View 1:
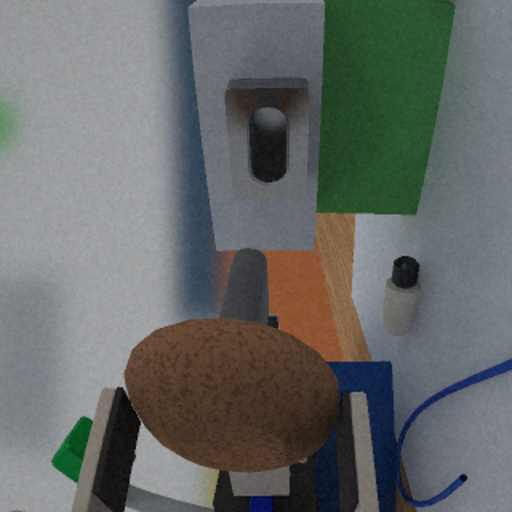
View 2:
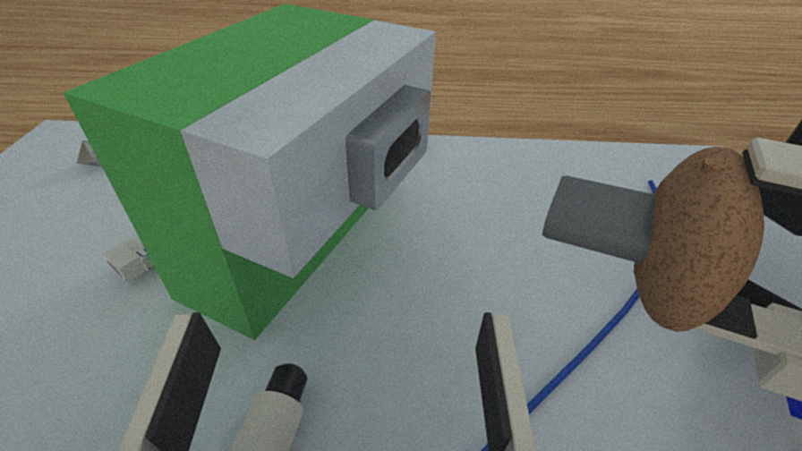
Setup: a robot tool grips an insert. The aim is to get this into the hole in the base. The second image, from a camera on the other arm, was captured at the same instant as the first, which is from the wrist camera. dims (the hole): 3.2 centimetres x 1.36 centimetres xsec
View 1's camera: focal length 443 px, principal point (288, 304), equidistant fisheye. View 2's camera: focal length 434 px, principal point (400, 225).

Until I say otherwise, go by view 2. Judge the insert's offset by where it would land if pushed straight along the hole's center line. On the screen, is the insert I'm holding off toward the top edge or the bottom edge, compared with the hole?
bottom

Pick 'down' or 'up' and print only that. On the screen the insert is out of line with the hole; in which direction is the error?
down

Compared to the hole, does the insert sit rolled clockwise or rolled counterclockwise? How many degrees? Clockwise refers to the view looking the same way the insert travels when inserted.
0°

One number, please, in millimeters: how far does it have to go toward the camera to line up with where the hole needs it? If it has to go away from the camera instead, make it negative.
-11.8 mm

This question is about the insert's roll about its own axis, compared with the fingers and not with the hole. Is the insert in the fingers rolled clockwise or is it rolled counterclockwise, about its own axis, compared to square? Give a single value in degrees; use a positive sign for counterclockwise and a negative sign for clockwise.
0

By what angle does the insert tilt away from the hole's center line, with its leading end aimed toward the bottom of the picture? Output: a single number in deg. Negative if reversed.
+3

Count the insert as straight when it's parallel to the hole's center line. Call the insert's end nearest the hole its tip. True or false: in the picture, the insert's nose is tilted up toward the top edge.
False

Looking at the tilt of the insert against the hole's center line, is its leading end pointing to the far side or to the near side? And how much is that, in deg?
3° to the far side

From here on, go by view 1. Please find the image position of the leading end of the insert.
(251, 283)

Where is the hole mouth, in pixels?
(268, 147)

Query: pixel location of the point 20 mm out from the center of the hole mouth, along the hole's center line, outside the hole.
(266, 175)

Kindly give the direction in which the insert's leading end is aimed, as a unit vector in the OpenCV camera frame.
[0.07, -0.75, 0.66]

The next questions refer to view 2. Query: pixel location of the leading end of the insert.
(552, 204)

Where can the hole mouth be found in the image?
(404, 148)

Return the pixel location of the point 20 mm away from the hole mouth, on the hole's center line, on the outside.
(452, 161)

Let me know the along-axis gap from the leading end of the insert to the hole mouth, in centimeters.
5.83

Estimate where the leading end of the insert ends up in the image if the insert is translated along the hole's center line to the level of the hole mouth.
(389, 157)

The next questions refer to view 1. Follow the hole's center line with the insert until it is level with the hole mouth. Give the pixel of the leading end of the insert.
(261, 175)
